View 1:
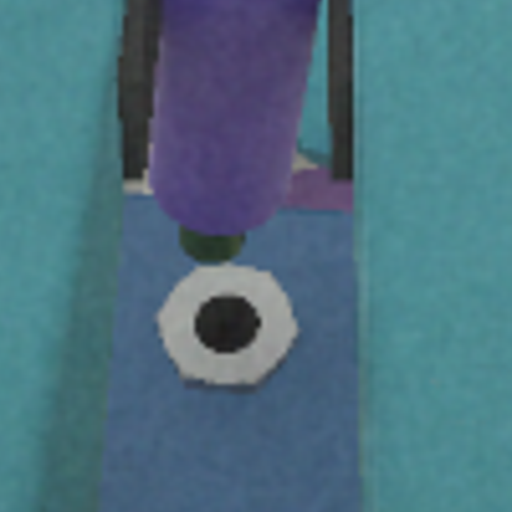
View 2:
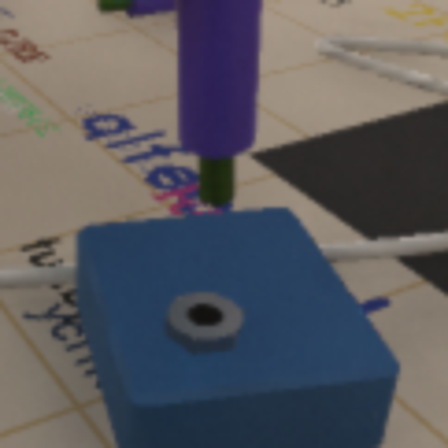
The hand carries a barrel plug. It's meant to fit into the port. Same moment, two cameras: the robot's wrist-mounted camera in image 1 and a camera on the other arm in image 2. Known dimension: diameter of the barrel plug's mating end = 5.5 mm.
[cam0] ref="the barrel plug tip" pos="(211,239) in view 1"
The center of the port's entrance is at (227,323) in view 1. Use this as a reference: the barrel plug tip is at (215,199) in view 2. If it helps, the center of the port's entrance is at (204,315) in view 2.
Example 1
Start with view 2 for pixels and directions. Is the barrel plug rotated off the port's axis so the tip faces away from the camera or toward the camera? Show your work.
If it were straight, the barrel plug would be seen about 60° from end-on
It's seen about 54° from end-on
Its rear end leans 60 - 54 = 6° toward the camera, so its tip points away from the camera
Final answer: away
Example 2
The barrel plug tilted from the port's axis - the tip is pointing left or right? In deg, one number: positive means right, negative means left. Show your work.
Tip at (215,199)
20 mm back along its center line: (217,80)
If it were straight, that would be at (227,74)
The difference has a component of 8.7 px left
At about 7.35 px/mm, that's 8.7 / 7.35 = 1.2 mm
Its rear end leans asin(1.2 / 20) = 3° that way, so its tip points right
Final answer: 3
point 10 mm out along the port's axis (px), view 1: (223,280)
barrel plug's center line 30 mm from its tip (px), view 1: (235,42)
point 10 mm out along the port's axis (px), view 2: (209,263)
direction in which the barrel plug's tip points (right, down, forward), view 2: [0.08, 0.78, 0.62]
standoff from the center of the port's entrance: 20.9 mm
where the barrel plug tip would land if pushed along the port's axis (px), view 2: (205,311)
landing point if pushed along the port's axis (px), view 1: (220,333)
